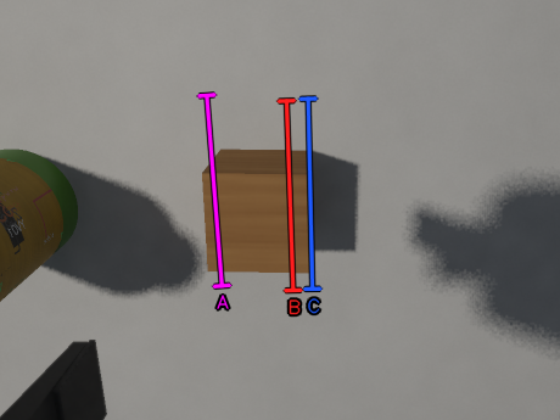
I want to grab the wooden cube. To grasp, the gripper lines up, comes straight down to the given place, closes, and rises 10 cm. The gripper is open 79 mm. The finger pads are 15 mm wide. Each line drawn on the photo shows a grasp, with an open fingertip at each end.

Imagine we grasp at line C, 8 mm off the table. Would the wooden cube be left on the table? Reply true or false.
false
